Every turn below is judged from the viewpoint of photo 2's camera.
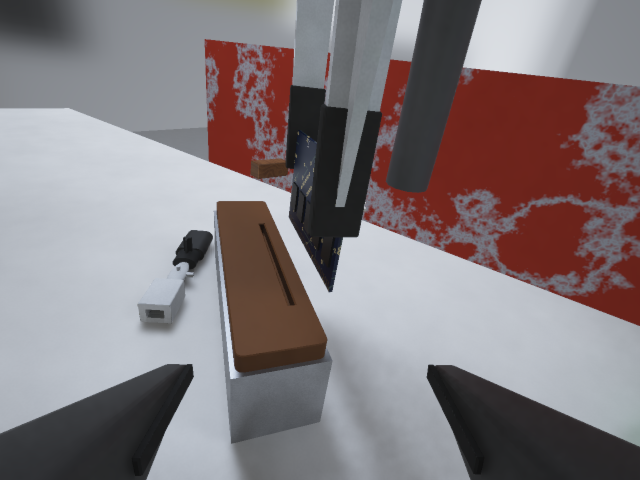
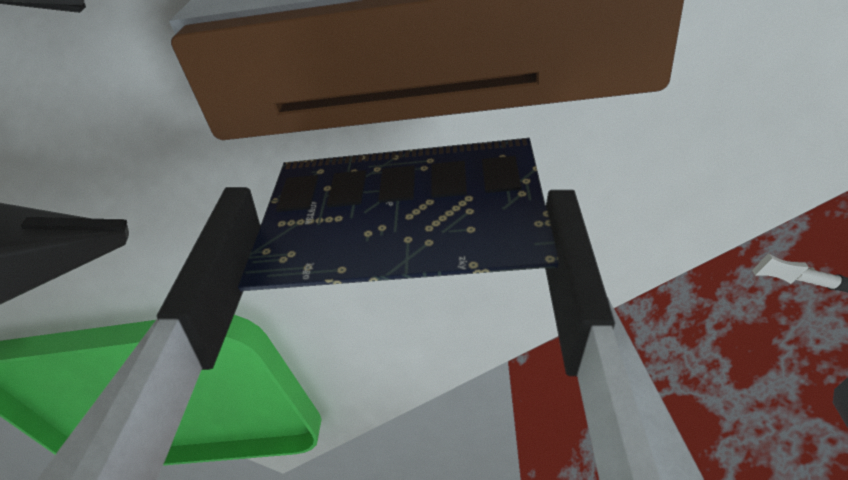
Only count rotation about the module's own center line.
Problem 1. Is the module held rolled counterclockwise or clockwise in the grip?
counterclockwise
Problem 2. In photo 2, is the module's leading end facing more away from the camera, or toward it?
away
